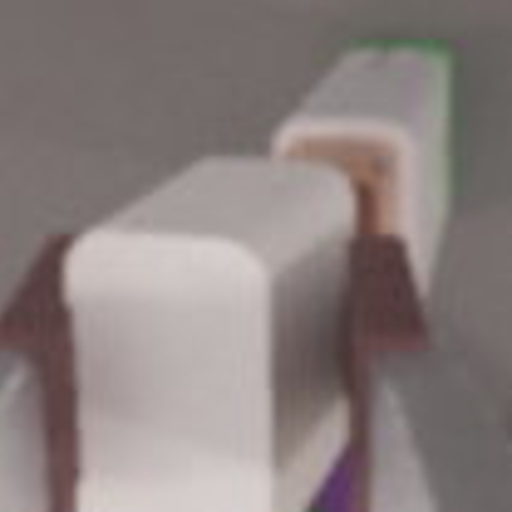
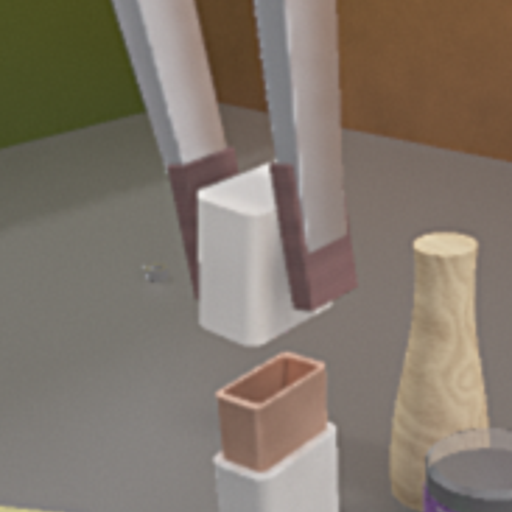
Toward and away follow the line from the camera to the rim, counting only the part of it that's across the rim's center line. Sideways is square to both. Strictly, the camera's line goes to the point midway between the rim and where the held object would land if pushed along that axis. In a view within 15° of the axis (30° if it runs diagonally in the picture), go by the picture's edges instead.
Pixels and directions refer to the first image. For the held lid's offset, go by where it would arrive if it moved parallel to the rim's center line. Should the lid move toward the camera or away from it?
away

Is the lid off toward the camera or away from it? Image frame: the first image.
toward

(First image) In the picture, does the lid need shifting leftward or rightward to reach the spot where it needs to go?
It needs shifting rightward.

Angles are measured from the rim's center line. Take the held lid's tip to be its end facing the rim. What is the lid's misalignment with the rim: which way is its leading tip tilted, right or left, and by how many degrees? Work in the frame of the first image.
Right, 6 degrees

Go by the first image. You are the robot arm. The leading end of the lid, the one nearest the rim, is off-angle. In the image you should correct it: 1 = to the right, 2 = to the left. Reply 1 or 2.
2
